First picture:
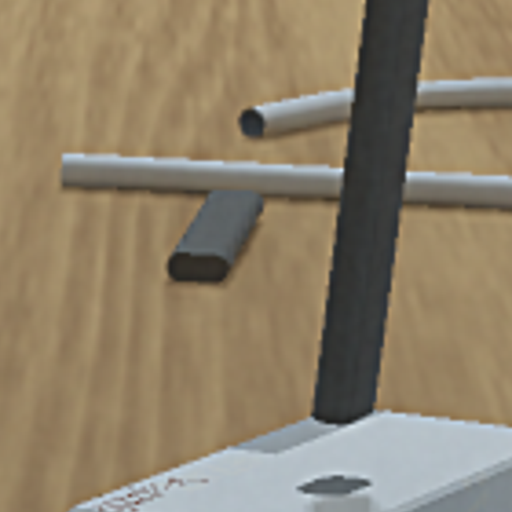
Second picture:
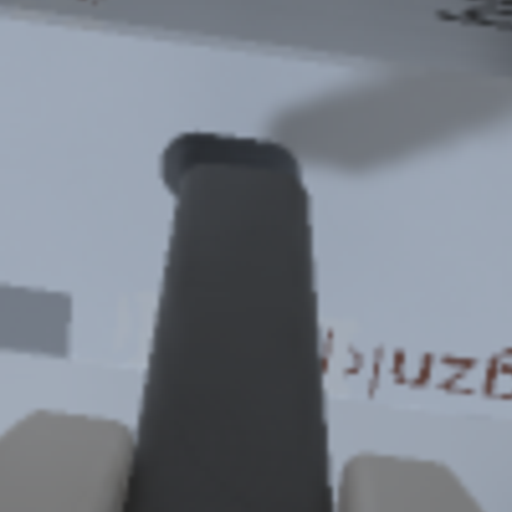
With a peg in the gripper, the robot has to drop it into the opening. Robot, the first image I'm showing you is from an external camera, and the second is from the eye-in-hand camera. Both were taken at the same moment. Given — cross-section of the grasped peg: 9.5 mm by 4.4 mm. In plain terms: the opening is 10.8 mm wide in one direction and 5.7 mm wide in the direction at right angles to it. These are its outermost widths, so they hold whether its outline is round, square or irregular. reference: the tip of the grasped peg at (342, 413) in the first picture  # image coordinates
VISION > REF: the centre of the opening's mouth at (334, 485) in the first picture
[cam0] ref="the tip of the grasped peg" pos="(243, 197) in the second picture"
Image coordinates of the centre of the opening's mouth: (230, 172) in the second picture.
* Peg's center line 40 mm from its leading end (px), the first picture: (393, 30)
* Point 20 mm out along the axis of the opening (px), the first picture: (344, 293)
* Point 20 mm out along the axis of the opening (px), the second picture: (205, 273)
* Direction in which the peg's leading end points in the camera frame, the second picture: [0.01, -0.42, 0.91]
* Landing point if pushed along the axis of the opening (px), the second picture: (251, 161)
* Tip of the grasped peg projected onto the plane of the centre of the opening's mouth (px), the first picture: (339, 489)
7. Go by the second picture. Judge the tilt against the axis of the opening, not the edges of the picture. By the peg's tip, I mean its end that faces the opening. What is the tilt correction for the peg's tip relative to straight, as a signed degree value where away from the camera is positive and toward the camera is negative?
-7°
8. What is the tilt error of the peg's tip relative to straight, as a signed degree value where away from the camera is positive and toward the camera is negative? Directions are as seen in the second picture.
+7°
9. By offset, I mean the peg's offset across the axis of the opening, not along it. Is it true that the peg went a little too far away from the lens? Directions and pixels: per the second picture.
No
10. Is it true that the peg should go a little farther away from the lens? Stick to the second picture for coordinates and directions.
Yes
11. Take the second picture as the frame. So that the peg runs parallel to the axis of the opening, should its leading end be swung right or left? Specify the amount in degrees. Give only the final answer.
Right, 2°
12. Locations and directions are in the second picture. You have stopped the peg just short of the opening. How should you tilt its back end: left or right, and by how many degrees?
Left, 2°
